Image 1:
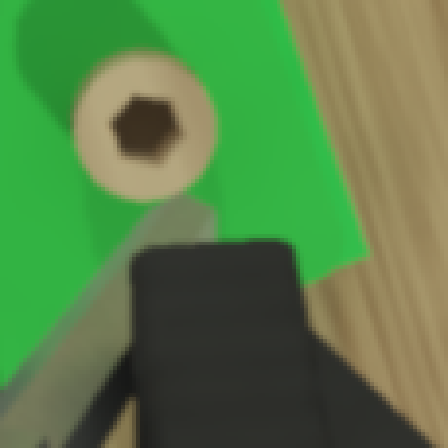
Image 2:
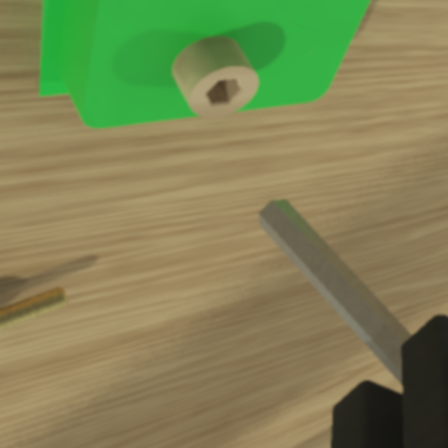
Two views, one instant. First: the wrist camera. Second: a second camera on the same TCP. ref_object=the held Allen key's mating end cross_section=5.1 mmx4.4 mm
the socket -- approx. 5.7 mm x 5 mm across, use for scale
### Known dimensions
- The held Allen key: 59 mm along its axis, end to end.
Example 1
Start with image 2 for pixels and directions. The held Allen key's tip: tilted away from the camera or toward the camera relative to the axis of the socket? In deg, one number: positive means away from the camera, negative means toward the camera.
6
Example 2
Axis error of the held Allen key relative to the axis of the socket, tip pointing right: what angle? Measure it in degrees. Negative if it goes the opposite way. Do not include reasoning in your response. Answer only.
-11
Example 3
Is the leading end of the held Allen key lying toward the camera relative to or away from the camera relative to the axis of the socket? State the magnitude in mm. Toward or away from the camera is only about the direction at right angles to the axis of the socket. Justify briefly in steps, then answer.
Tip at (271, 210), socket at (224, 92)
Gap along the axis ≈ 21.8 mm
Pushed straight in, it lands at (205, 95)
Its miss has a component of 6.6 px toward the camera
Scale that way ≈ 4.15 px/mm
Offset = 6.6 / 4.15 = 1.6 mm
Answer: 1.6 mm toward
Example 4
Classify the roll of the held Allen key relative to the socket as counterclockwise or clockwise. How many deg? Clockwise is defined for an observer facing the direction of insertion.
16 degrees clockwise
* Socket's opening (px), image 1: (145, 130)
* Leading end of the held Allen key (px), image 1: (183, 228)
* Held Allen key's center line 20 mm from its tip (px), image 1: (137, 294)
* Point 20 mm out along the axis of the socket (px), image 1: (164, 180)
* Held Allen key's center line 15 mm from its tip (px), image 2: (337, 283)
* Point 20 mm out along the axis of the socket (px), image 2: (285, 196)
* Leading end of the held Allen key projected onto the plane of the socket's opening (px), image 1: (160, 166)
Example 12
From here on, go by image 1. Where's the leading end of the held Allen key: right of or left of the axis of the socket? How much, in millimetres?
1.1 mm right
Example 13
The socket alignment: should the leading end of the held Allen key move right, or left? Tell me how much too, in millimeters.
1.1 mm left
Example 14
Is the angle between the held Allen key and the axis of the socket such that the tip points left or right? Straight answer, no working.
Right
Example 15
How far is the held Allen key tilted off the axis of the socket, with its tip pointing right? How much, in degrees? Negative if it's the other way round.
12
